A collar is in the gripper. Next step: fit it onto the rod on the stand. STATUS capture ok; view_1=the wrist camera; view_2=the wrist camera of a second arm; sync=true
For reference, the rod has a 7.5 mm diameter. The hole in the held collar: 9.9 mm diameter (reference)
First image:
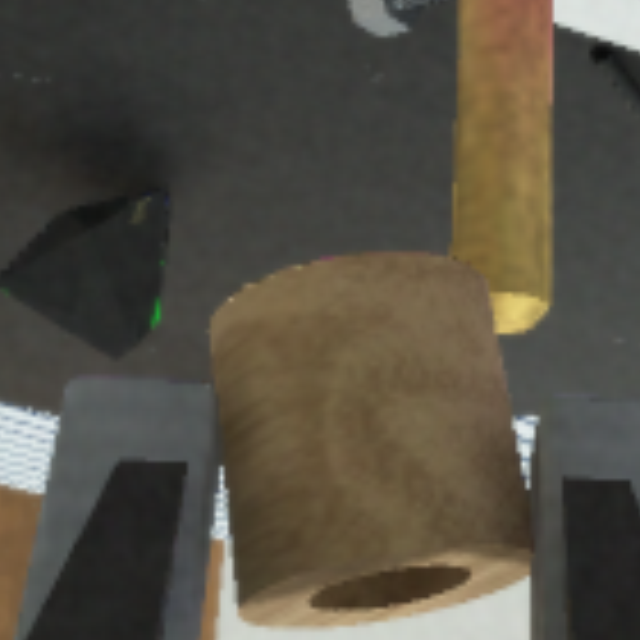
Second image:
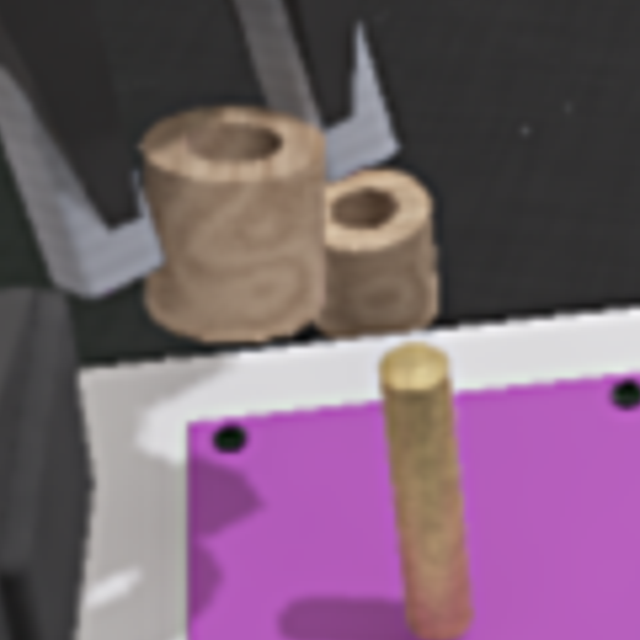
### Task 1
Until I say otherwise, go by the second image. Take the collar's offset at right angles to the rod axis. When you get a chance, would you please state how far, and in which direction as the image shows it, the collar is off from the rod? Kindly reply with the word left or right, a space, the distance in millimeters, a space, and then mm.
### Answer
left 17 mm

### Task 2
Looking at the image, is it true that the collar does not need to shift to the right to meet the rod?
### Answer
No

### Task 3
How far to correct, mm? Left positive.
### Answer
-17 mm

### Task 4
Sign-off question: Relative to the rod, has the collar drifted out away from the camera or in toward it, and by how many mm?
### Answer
Out away from the camera, 8 mm

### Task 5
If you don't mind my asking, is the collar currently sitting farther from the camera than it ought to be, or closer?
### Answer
farther

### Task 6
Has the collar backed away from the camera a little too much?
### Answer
Yes

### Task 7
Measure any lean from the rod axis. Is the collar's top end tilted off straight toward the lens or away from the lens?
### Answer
Away from the lens, 11 degrees.

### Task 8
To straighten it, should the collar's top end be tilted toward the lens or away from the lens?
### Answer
Toward the lens, 11 degrees.

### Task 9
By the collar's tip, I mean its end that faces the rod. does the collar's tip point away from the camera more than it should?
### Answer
no

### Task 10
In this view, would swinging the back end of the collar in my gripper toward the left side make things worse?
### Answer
No
